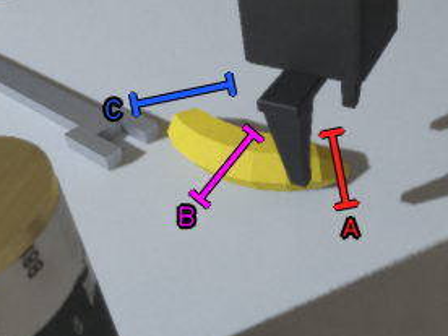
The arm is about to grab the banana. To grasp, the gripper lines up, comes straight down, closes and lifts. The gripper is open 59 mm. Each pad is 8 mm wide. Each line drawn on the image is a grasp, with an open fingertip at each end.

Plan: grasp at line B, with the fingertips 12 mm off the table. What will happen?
It's held firmly, and lifts cleanly.
